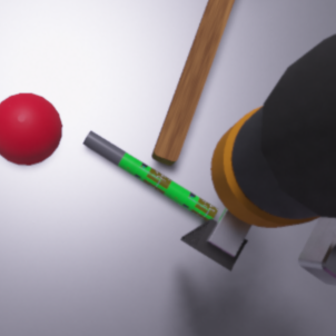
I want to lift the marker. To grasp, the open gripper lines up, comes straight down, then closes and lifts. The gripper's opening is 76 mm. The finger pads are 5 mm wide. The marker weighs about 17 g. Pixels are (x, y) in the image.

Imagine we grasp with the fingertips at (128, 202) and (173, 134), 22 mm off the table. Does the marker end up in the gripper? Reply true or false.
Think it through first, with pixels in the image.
Way in: clear.
Between the pads: nothing. They close 6 mm short of it.
Answer: false
